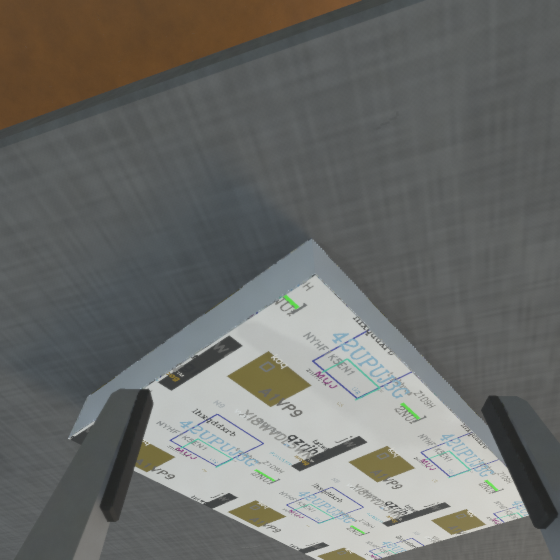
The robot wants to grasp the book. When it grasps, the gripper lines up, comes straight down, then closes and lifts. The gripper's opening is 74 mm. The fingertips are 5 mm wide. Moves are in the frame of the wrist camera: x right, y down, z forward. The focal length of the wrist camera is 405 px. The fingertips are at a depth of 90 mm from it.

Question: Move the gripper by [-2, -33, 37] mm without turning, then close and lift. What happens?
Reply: It slips out as the fingers close.

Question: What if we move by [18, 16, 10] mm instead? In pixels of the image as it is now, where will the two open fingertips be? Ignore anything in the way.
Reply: [240, 446] and [536, 451]

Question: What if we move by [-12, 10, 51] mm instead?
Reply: [164, 382] and [375, 386]

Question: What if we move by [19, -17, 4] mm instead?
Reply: [241, 318] and [558, 324]
